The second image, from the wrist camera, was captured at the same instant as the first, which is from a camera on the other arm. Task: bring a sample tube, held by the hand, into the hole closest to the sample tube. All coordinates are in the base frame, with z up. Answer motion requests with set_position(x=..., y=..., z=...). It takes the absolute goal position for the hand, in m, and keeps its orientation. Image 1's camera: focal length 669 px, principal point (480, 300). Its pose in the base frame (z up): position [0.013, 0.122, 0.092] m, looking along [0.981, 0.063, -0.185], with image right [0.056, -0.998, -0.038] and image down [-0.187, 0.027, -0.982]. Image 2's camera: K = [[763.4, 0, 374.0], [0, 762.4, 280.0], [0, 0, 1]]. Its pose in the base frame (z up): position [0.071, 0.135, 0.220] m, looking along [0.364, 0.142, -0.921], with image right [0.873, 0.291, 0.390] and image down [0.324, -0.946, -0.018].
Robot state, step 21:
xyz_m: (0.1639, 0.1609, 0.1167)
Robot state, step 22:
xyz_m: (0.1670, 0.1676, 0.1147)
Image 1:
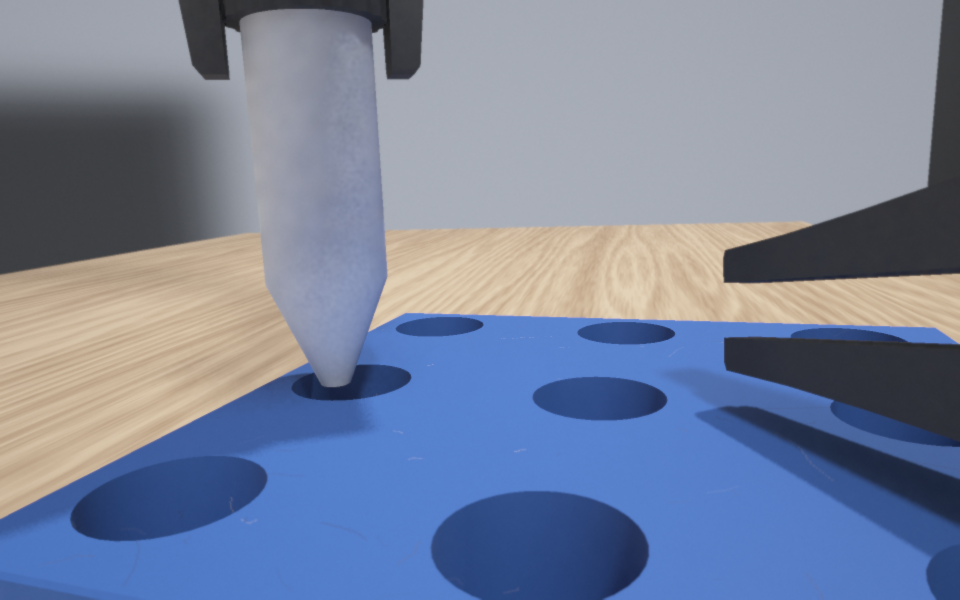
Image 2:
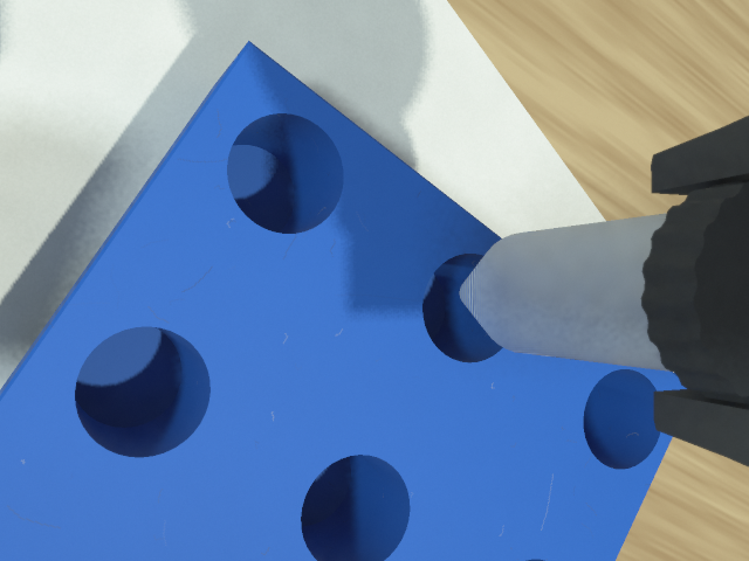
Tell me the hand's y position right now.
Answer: 0.1676 m
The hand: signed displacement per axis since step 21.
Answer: (0.0031, 0.0067, -0.0020)
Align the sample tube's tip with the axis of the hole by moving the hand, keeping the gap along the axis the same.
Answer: set_position(x=0.1684, y=0.1639, z=0.1147)
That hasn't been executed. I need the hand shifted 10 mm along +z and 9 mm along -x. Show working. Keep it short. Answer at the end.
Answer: Now at (0.1670, 0.1676, 0.1147)
Move by (-0.0090, 0.0000, 0.0100)
x: 0.1670 - 0.0090 = 0.1580
y: 0.1676 + 0.0000 = 0.1676
z: 0.1147 + 0.0100 = 0.1247
=> set_position(x=0.1580, y=0.1676, z=0.1247)
